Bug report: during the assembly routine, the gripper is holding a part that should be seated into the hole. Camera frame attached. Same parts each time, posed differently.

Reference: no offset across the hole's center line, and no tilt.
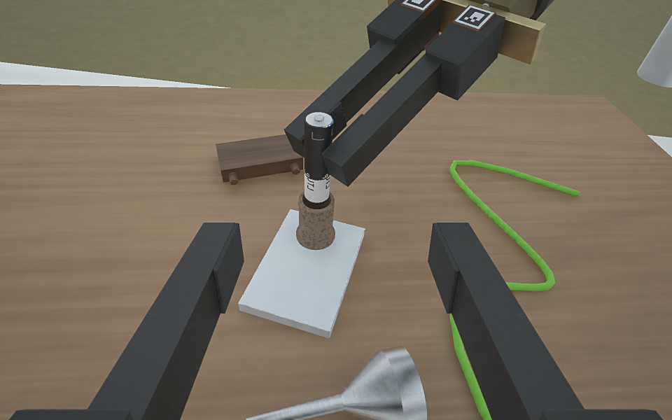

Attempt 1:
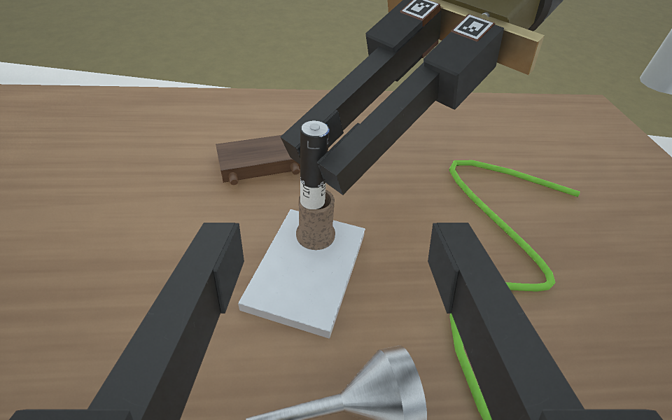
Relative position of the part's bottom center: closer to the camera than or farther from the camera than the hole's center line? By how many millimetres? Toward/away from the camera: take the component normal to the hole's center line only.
closer, 2 mm

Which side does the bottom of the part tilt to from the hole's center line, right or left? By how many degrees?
left, 1°

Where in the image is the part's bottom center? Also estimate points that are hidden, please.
(312, 201)

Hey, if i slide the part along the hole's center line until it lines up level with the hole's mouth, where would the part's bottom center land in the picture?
(312, 201)

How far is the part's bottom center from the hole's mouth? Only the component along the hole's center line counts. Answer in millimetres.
0 mm

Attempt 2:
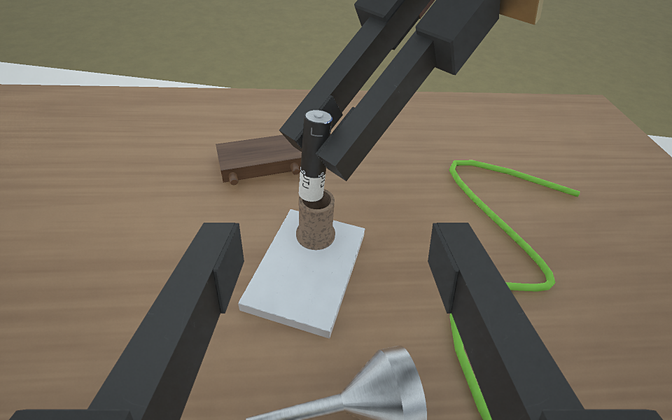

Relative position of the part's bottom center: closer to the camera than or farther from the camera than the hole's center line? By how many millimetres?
farther, 2 mm

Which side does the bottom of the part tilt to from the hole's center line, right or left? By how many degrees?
left, 4°

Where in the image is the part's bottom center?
(310, 194)

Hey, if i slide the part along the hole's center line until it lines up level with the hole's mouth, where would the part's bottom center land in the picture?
(310, 197)

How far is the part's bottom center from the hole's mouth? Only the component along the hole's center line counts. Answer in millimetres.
2 mm

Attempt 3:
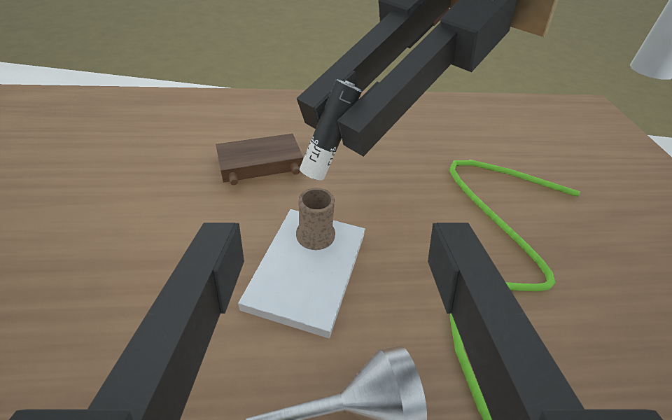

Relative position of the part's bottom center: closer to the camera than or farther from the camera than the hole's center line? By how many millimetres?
closer, 3 mm

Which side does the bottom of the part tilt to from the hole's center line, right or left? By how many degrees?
left, 21°

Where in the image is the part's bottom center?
(311, 174)

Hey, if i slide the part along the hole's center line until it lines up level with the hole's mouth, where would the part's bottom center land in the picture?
(311, 202)

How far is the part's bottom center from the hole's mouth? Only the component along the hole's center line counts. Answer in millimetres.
22 mm

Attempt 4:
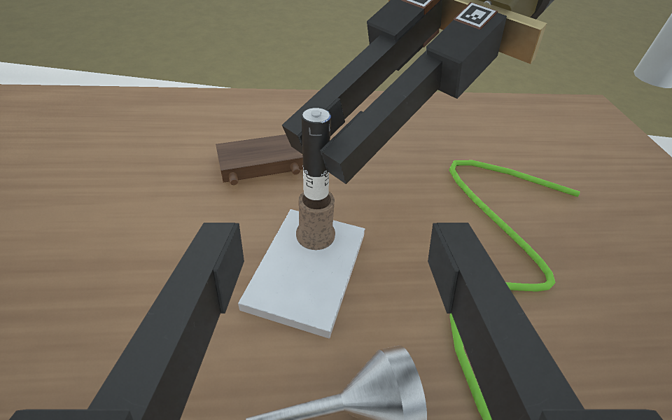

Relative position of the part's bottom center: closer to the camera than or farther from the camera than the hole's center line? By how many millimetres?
0 mm

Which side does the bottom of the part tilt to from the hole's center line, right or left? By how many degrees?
right, 1°

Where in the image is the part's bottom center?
(316, 192)

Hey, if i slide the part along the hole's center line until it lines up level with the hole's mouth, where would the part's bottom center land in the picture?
(315, 199)

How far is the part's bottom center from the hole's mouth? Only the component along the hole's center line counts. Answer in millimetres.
6 mm

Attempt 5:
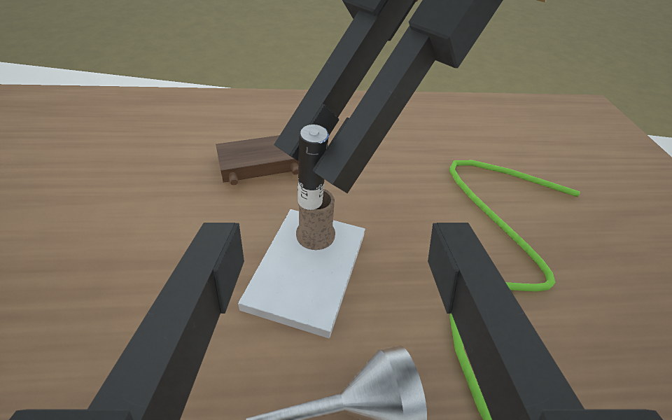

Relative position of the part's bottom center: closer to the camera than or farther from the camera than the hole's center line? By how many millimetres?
closer, 2 mm

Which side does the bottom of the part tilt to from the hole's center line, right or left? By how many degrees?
left, 2°

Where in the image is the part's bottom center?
(310, 200)

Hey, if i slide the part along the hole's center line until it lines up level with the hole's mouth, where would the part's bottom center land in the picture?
(310, 201)

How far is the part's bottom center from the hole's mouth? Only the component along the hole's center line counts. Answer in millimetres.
1 mm
